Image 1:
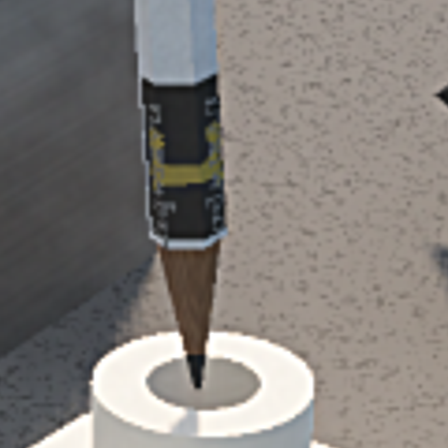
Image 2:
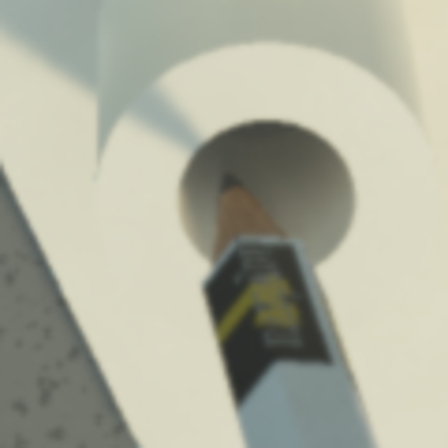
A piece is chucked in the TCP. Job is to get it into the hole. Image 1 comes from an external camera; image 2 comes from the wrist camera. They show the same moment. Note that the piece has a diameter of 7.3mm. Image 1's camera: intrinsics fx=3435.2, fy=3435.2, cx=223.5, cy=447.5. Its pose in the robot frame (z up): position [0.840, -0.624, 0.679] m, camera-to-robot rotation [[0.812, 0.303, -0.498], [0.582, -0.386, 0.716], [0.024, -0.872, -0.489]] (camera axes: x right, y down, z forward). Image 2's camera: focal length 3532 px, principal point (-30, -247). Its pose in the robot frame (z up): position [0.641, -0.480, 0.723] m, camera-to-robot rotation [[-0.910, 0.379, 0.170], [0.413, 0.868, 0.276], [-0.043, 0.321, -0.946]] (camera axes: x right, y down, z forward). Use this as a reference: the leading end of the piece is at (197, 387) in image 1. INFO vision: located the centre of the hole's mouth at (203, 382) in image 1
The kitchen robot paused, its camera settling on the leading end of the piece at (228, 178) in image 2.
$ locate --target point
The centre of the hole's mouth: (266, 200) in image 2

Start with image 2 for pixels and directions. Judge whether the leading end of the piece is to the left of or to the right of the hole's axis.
left
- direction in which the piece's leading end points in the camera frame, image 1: [0.05, 0.90, 0.43]

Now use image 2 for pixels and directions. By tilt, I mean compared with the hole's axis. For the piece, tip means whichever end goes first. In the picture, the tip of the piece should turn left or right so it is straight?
right

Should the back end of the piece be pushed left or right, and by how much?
Left, 6°
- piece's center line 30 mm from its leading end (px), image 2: (298, 403)
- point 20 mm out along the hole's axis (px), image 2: (279, 355)
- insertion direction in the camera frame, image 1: [-0.02, 0.87, 0.49]

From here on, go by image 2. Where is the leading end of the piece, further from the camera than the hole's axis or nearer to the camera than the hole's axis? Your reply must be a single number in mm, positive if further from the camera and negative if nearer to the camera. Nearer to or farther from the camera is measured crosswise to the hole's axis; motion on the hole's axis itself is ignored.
-2.2
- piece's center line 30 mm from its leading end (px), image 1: (179, 88)
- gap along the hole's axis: 1.1 mm

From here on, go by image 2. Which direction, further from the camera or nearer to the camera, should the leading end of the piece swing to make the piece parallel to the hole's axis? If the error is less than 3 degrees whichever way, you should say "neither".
neither

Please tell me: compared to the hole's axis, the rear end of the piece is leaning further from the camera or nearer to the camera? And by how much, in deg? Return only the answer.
nearer, 1 degree
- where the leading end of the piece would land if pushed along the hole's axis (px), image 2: (228, 170)
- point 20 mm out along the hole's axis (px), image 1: (208, 193)
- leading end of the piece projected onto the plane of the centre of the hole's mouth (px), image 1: (197, 397)

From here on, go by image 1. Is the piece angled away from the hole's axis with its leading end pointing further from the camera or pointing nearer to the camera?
nearer

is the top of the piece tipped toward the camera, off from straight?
no

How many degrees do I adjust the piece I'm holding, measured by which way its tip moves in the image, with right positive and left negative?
-4°

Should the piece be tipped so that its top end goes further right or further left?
right

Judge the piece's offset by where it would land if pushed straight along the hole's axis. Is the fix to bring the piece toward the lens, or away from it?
Away from the lens, 3.1 mm.

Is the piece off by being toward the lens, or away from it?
Toward the lens, 3.1 mm.
